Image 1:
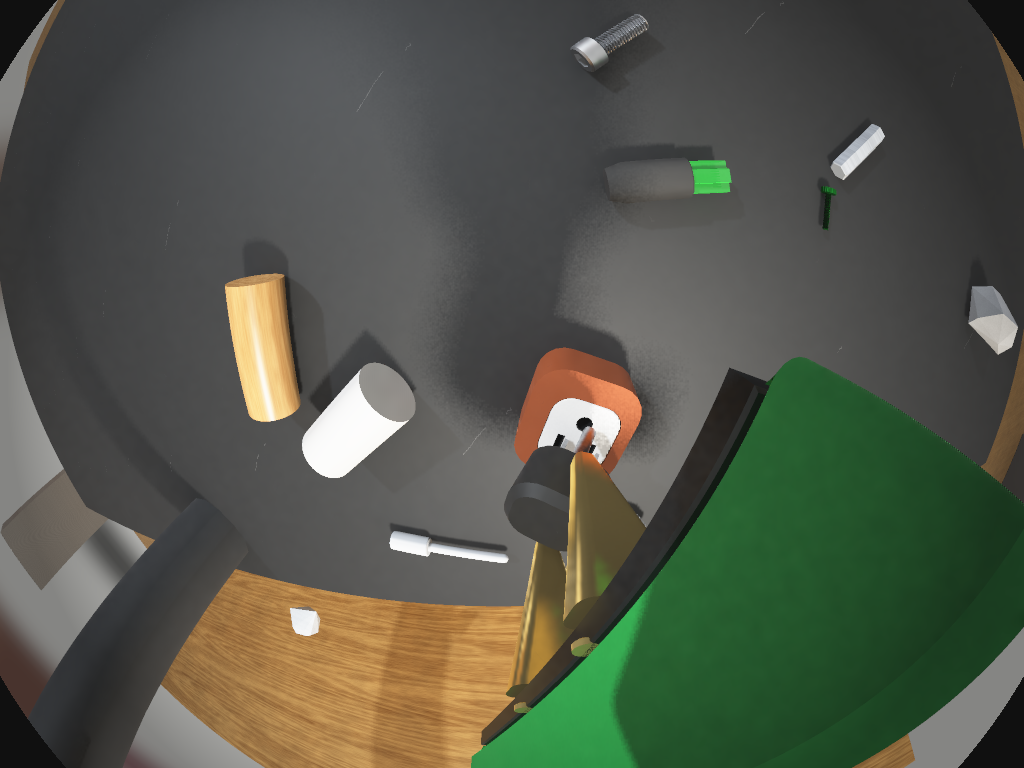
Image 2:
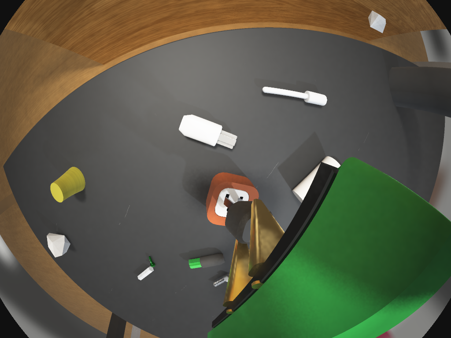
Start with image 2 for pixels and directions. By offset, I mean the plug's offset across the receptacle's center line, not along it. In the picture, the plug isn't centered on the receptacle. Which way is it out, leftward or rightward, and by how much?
Leftward, 2.0 mm
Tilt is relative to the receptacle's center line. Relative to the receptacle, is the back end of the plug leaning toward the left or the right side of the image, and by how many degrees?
Toward the right side, 18 degrees
